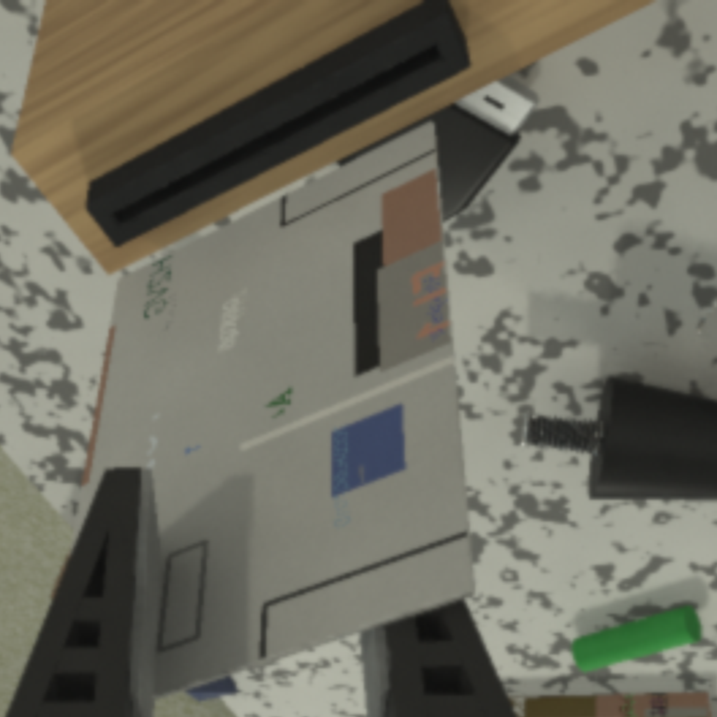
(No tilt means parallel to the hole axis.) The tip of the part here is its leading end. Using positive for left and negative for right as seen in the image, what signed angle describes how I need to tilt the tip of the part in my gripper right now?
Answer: 2°
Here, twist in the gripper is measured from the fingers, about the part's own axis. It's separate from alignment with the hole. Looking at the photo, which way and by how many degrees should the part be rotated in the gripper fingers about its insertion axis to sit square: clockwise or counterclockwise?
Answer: clockwise, 30°
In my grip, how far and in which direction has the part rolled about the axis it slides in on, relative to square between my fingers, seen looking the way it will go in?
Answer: 30° counterclockwise
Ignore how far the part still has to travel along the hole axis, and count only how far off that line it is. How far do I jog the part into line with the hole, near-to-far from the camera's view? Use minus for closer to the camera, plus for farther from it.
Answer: -5 mm
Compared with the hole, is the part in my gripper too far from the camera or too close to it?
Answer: It's too far from the camera.
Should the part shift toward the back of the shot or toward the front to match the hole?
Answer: Toward the front
